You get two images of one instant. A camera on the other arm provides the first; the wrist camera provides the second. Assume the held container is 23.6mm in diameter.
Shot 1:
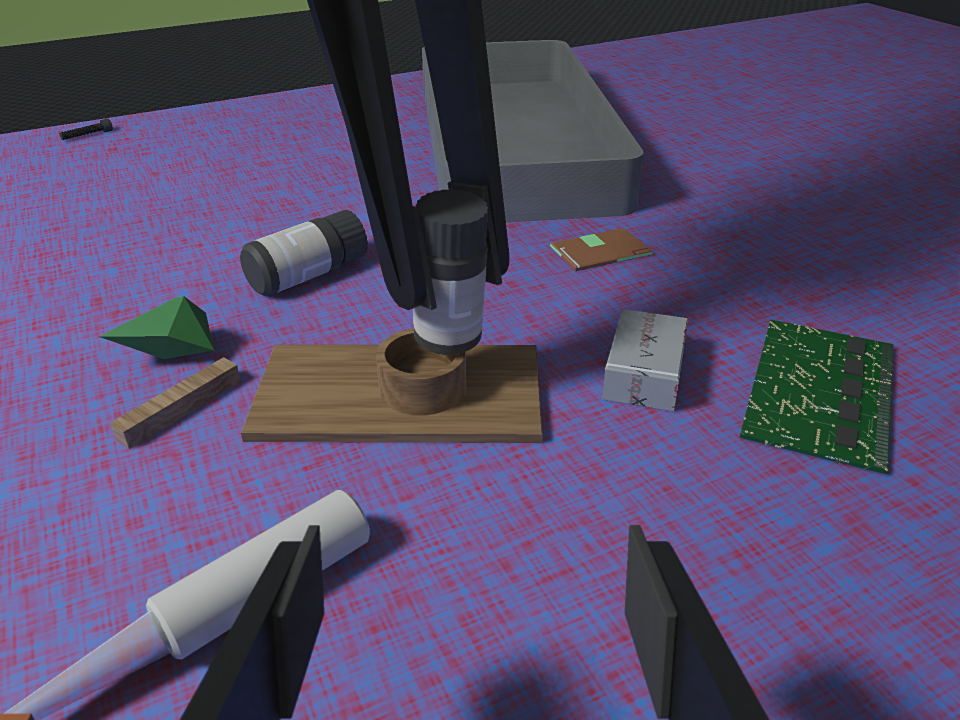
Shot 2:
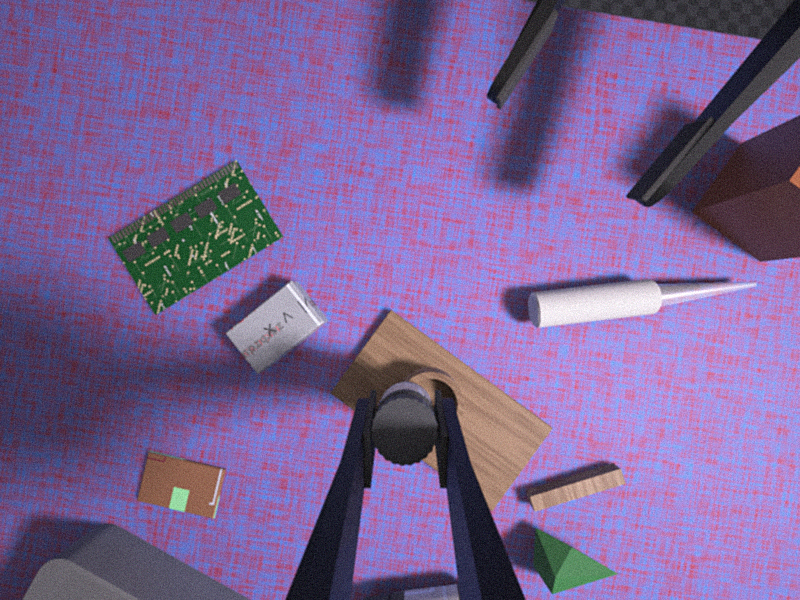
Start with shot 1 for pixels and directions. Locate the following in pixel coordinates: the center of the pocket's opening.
(420, 352)

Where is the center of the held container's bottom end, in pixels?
(447, 337)

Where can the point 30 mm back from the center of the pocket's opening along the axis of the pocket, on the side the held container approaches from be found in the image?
(416, 276)

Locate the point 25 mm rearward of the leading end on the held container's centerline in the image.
(449, 277)

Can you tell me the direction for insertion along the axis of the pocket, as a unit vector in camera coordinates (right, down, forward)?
[0.01, 0.81, 0.58]

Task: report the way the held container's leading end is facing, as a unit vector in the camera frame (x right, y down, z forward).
[-0.05, 0.77, 0.63]

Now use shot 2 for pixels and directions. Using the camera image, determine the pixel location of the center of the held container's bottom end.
(406, 407)

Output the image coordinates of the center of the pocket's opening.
(430, 405)

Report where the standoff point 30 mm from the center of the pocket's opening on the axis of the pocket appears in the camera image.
(435, 424)

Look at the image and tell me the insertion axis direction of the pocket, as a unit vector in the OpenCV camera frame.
[0.00, 0.00, 1.00]

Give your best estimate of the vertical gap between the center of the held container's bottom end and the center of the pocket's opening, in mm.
1.3

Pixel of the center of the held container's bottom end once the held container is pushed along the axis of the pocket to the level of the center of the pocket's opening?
(406, 406)

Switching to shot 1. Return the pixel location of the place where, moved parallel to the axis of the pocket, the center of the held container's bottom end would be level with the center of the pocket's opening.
(447, 340)

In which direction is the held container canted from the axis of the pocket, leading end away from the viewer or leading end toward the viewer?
away

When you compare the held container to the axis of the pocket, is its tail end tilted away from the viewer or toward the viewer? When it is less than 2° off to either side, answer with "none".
toward

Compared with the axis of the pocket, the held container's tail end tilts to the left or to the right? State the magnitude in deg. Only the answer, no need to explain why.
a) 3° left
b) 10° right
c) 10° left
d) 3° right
d

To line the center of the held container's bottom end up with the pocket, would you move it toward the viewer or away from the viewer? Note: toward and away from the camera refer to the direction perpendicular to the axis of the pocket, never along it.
toward

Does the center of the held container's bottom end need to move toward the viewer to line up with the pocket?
yes
